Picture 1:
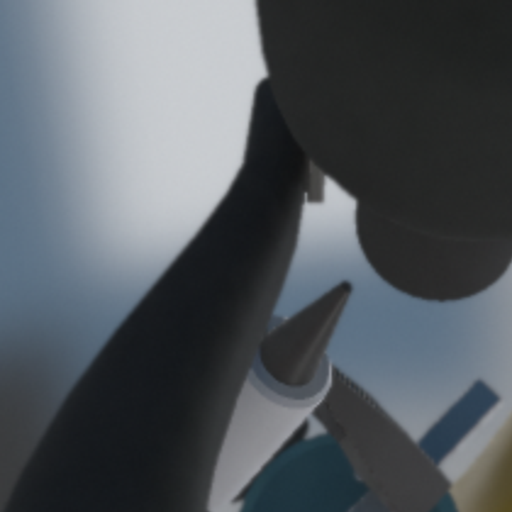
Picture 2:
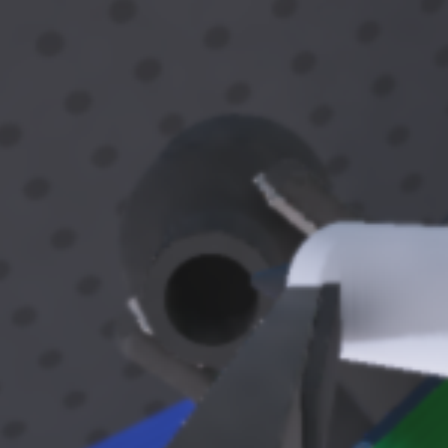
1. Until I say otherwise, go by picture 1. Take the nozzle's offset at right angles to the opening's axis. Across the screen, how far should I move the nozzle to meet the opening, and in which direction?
11.5 mm to the right
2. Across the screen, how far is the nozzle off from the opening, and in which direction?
11.5 mm to the left
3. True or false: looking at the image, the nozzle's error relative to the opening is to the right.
False
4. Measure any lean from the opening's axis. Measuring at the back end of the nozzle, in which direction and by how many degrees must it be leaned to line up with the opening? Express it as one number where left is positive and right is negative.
-25°
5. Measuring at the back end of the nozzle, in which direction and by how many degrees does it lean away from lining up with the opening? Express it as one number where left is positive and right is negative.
+25°
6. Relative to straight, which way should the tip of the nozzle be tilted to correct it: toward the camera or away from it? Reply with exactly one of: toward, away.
toward
